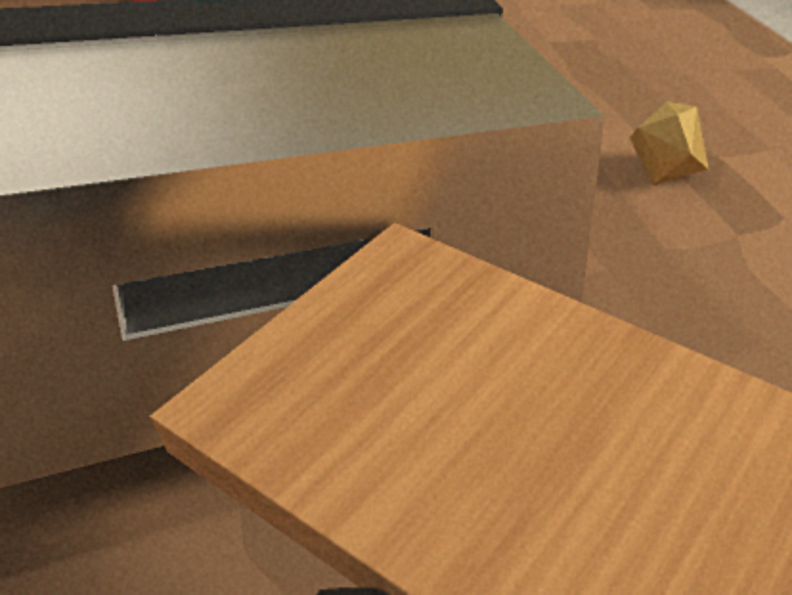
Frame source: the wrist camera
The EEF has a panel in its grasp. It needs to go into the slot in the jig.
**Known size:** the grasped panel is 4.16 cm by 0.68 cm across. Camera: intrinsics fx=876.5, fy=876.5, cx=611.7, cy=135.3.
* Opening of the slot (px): (288, 280)
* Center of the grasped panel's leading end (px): (292, 324)
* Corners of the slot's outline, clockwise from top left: (117, 287), (431, 230), (430, 274), (126, 337)
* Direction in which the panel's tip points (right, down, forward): [-0.85, -0.27, 0.46]
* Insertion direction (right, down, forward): [-0.46, -0.45, 0.76]
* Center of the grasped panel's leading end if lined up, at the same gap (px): (302, 324)
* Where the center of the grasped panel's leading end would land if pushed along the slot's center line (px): (278, 280)
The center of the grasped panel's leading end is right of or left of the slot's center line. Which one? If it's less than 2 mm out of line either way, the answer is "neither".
neither
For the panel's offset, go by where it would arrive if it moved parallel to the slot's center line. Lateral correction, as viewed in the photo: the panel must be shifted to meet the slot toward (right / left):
Right
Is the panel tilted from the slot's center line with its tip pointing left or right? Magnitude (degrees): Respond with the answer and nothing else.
Left, 30°
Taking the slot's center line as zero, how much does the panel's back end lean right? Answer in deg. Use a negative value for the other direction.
+30
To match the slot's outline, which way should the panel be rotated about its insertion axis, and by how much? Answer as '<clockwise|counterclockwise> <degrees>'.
clockwise 11
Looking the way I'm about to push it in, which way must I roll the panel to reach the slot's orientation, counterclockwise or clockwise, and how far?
Clockwise, 11°.
